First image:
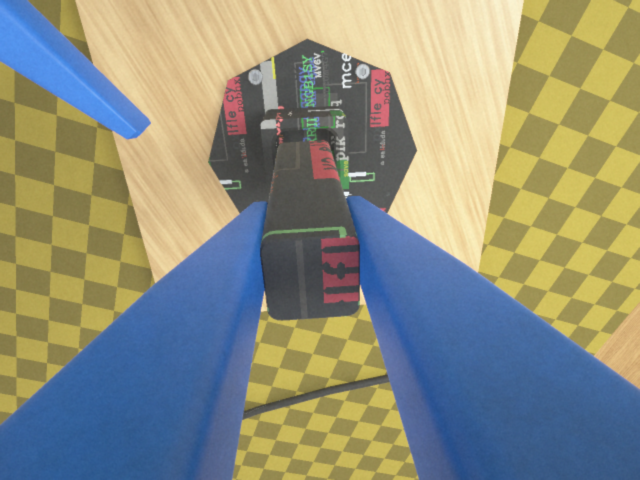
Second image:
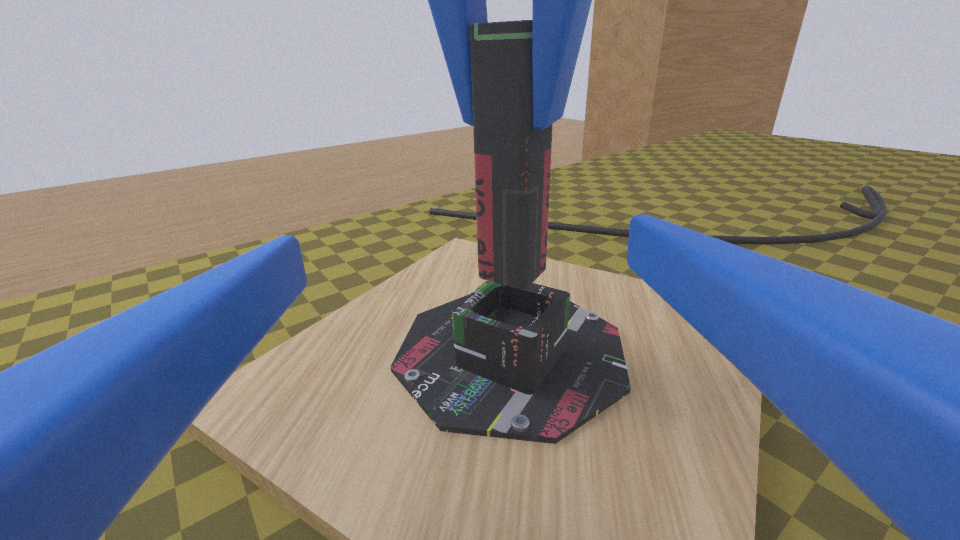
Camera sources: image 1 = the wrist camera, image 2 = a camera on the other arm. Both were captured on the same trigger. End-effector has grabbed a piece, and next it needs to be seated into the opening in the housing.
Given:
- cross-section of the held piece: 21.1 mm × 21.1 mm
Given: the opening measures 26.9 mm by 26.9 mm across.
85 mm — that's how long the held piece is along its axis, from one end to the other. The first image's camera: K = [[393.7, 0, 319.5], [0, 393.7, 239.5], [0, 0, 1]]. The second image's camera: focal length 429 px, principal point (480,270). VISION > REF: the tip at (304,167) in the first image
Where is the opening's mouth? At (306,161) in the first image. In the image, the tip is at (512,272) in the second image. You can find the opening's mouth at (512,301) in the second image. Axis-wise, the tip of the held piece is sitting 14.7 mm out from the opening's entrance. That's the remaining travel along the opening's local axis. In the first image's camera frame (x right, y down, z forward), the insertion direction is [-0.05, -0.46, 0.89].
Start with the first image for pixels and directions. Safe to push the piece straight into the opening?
Yes. It's lined up and straight, so slide it straight in.
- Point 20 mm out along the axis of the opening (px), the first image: (307,175)
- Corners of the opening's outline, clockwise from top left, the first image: (273,132), (335,128), (337,188), (279,191)
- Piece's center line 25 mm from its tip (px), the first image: (306,187)
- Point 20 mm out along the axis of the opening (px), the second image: (512,258)
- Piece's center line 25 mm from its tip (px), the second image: (512,212)
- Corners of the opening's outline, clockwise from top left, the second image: (467,308), (499,280), (555,295), (527,327)
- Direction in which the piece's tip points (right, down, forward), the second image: [0.03, 0.89, 0.46]
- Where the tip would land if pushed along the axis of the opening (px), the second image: (512,304)
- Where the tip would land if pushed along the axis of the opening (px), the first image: (304,157)
